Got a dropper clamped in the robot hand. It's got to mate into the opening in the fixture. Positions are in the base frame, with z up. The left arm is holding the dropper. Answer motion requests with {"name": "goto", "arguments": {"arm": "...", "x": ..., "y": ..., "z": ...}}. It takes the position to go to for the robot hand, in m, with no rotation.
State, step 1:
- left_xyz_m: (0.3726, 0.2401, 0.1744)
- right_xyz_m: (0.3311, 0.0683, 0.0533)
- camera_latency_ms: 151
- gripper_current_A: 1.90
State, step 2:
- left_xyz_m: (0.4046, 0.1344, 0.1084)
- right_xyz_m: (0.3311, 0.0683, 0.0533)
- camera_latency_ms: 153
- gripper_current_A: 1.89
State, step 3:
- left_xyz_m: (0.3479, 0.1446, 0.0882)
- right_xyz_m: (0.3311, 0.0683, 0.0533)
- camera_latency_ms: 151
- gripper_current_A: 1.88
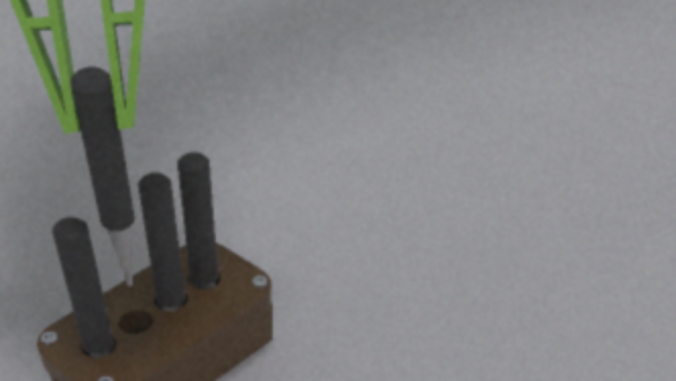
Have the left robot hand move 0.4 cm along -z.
{"name": "goto", "arguments": {"arm": "left", "x": 0.3479, "y": 0.1446, "z": 0.0842}}

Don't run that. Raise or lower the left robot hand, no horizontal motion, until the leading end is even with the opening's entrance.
{"name": "goto", "arguments": {"arm": "left", "x": 0.3479, "y": 0.1446, "z": 0.0745}}
